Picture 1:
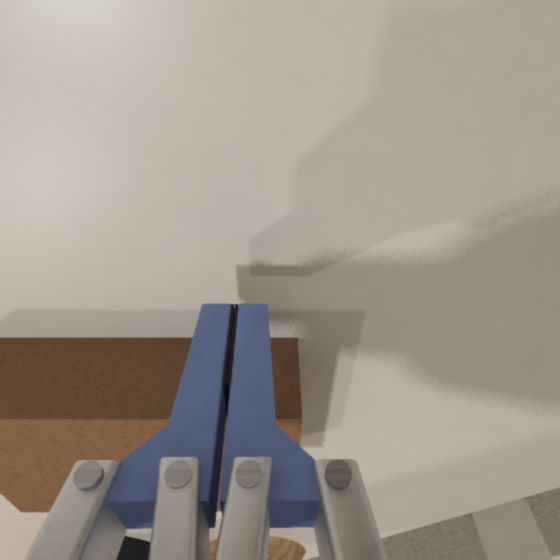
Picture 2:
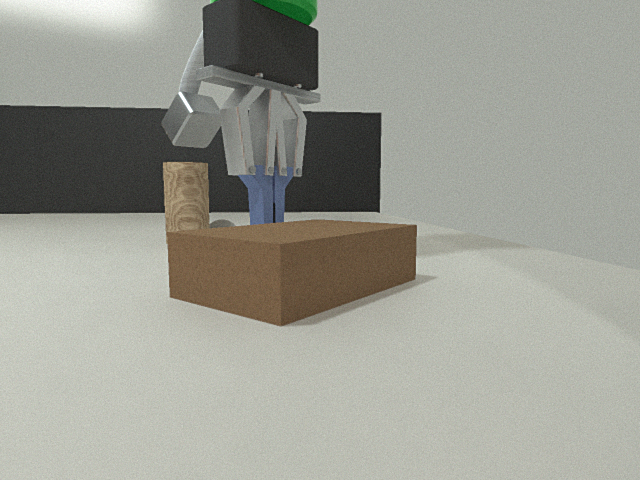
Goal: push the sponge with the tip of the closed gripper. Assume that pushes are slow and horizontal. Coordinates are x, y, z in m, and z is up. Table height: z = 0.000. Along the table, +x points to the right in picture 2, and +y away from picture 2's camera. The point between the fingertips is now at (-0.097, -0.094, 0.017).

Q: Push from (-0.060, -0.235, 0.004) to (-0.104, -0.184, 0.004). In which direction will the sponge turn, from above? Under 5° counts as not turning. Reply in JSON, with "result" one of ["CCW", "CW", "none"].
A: {"result": "CW"}
